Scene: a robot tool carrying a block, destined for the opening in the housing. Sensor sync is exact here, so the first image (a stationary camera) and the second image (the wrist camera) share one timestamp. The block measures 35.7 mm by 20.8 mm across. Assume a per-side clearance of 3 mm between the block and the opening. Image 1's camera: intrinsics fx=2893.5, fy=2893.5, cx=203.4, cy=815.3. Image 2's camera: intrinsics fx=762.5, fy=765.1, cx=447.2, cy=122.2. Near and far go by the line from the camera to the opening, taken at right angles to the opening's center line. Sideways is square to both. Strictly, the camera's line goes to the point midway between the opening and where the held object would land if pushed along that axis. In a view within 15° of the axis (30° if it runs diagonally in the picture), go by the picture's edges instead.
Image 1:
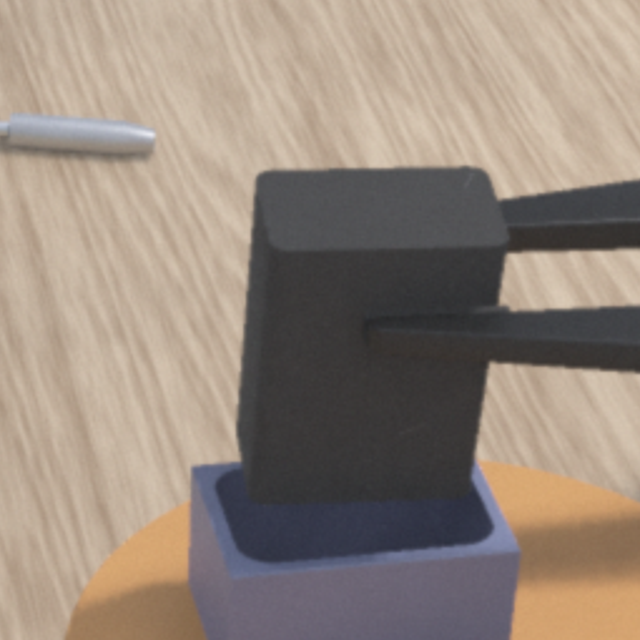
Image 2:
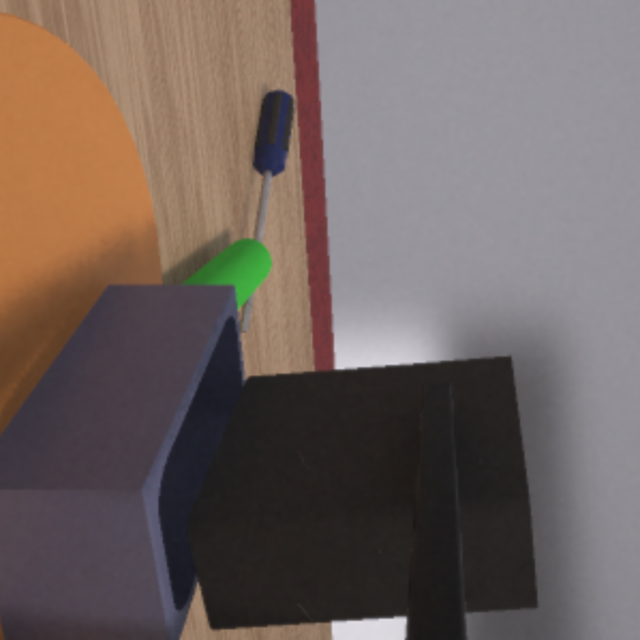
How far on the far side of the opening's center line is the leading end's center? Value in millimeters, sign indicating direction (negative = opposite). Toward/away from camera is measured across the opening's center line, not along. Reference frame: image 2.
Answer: +5
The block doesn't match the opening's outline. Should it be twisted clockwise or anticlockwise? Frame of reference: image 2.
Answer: anticlockwise
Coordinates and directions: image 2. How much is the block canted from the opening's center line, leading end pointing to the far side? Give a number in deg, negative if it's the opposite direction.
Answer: +4.5
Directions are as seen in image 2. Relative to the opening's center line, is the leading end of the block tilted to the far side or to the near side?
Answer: far side
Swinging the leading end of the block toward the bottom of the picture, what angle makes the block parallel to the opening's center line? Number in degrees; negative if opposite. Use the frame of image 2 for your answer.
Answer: -3.8
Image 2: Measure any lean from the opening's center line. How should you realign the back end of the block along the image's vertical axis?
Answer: Tilt it down
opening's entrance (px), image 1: (353, 506)
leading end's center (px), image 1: (351, 460)
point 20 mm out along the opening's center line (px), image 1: (361, 398)
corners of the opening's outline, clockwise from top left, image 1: (208, 471), (458, 449), (502, 542), (242, 566)
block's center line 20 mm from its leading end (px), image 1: (363, 359)
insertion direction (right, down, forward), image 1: [-0.03, 0.76, 0.65]
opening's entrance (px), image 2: (209, 447)
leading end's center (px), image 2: (233, 489)
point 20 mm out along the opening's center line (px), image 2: (332, 447)
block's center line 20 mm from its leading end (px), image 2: (353, 480)
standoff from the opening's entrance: 3 mm
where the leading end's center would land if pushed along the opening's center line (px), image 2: (211, 489)
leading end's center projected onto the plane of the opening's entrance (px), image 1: (350, 478)
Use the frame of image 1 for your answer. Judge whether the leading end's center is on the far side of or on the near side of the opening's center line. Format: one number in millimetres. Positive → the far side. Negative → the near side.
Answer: +8
